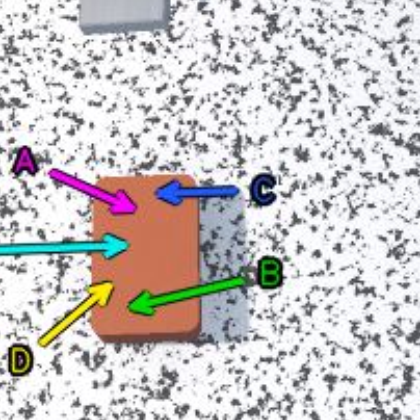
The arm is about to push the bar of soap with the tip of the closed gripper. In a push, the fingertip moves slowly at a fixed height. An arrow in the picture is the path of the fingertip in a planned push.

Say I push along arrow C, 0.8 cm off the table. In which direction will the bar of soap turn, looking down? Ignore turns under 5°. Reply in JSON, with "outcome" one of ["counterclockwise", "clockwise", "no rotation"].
{"outcome": "counterclockwise"}

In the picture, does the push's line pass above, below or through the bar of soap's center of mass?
Above it

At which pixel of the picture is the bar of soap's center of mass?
[147, 258]

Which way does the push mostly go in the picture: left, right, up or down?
left
